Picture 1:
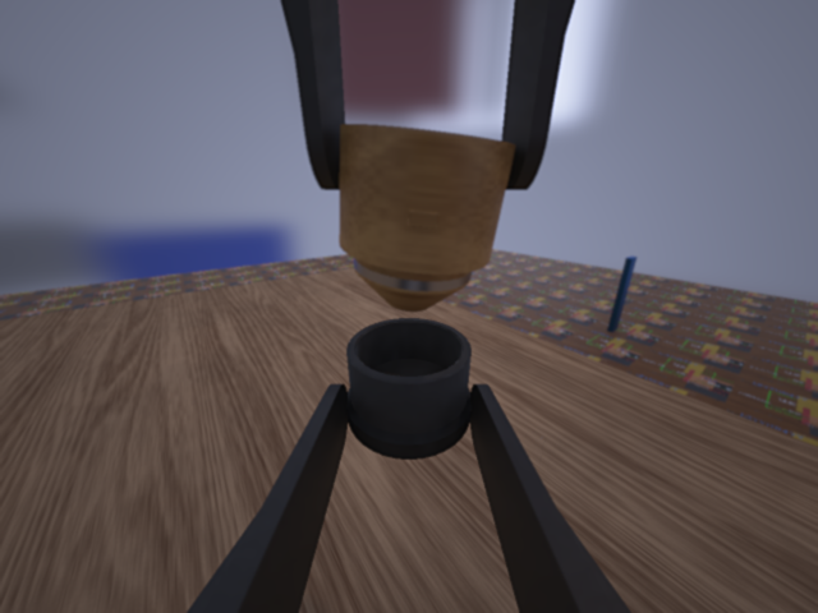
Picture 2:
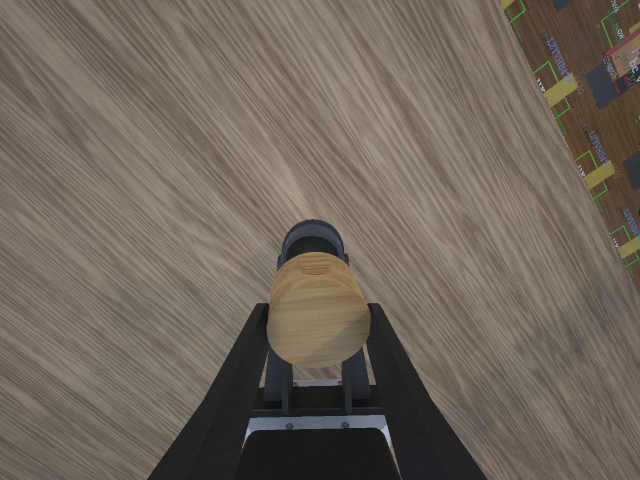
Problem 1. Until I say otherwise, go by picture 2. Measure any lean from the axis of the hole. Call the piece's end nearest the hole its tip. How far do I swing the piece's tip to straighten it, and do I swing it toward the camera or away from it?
3°, away from the camera
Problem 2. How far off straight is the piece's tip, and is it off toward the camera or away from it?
3°, toward the camera
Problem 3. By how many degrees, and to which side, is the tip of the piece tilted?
6° to the left
